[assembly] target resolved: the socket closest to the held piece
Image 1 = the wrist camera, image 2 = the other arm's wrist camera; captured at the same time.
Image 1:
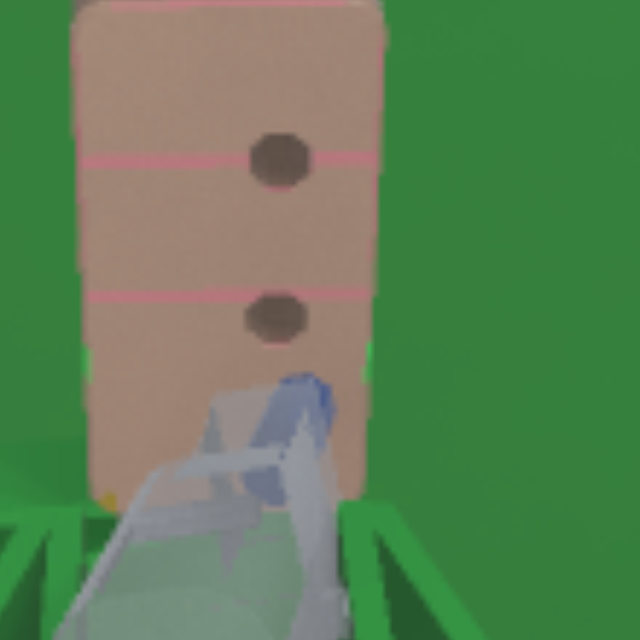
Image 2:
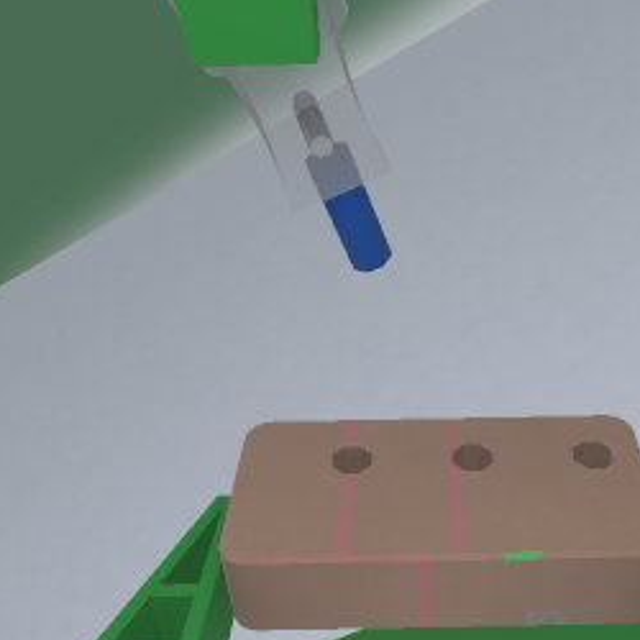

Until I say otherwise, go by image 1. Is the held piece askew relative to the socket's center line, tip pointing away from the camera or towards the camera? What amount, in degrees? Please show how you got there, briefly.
Tip at (303, 403)
30 mm back along its center line: (251, 529)
If it were straight, that would be at (327, 618)
The difference has a component of 82.4 px towards the camera
At about 9.64 px/mm, that's 82.4 / 9.64 = 8.5 mm
Its tail end leans asin(8.5 / 30) = 16° that way, so its tip points away from the camera
=> 16° away
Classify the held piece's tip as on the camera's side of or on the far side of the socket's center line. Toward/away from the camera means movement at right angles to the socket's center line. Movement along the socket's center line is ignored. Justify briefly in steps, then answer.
Image 1: tip at (303, 403), socket at (279, 162)
Image 2: tip at (371, 258), socket at (351, 458)
Let g be the gap along the axis, d the offset away from image 1's camera, and s the offset to the right in image 1
s ≈ -0.4 mm
In image 1 it looks 22.8 mm out along the axis: 0.48 g + 0.88 d = 22.8
In image 2 it looks 28.2 mm out along the axis: 0.75 g + 0.66 s = 28.2
Solving: g = 38.0 mm, d = 5.2 mm
=> far side
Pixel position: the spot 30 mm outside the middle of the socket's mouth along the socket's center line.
(297, 310)
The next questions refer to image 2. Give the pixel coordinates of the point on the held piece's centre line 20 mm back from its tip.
(321, 141)
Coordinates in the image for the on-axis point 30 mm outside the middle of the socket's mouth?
(338, 307)
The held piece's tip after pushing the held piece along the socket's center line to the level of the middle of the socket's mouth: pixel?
(383, 457)
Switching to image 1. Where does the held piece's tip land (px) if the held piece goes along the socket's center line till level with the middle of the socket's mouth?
(280, 204)
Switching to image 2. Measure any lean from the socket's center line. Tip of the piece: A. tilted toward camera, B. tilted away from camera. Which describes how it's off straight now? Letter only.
B
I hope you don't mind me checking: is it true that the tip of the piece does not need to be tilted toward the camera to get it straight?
No
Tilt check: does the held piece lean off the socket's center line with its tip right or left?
right
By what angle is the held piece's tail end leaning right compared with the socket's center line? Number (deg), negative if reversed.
-16
